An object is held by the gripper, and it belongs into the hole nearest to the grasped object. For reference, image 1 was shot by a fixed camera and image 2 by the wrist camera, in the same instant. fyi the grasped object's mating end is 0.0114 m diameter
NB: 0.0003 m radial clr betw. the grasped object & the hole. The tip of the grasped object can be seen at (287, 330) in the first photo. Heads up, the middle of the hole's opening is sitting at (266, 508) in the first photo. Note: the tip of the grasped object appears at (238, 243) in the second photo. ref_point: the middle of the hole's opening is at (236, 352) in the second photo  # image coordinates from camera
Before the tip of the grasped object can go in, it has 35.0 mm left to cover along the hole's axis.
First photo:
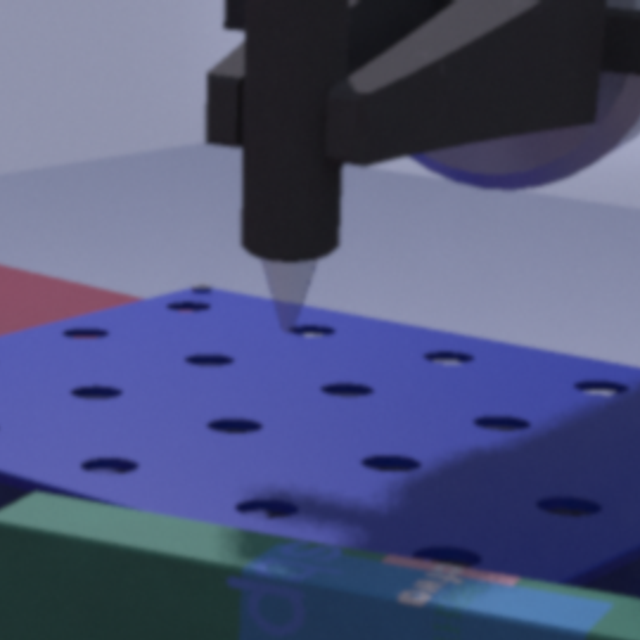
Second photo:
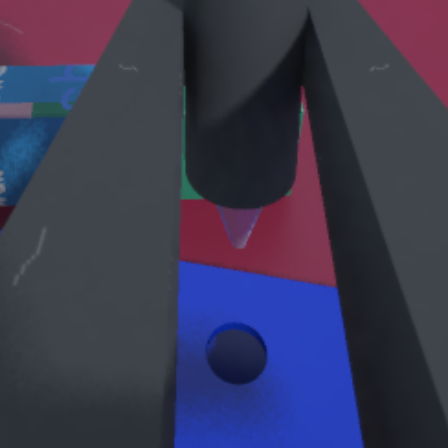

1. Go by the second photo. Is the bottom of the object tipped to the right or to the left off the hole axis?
Right
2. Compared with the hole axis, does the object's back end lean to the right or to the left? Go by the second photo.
Left
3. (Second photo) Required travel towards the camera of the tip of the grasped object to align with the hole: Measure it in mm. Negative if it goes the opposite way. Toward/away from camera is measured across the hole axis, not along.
-1.5
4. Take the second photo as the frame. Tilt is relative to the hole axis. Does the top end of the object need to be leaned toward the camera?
Yes
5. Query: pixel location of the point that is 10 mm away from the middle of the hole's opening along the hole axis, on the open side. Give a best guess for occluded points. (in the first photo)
(268, 458)
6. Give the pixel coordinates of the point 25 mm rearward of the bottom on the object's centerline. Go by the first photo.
(291, 200)
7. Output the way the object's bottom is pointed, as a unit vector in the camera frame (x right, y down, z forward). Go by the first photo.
[0.06, 0.90, 0.44]
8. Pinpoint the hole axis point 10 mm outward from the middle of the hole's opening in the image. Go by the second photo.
(240, 322)
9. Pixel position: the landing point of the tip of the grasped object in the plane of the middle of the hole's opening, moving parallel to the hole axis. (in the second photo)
(224, 357)
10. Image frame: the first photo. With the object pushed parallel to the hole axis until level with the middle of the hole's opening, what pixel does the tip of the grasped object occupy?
(280, 509)
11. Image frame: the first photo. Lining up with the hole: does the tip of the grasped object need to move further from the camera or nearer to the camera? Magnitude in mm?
0.1 mm further
